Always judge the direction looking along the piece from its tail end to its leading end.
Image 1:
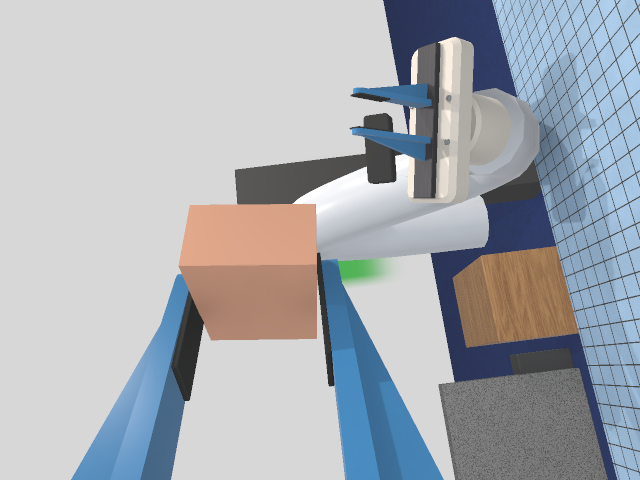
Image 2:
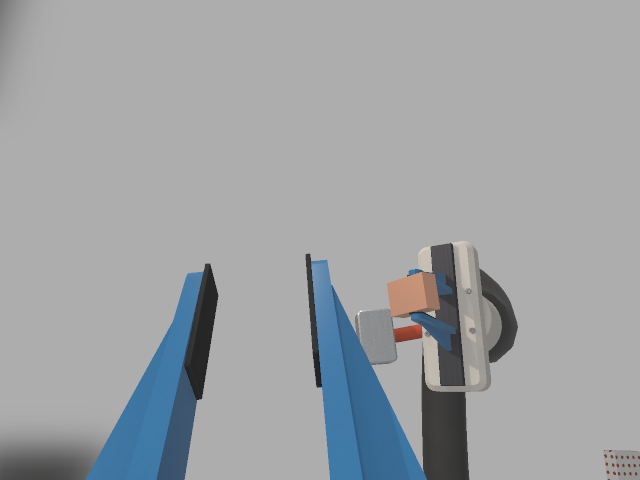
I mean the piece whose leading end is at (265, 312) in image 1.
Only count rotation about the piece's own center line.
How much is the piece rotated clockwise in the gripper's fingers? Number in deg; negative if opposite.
4
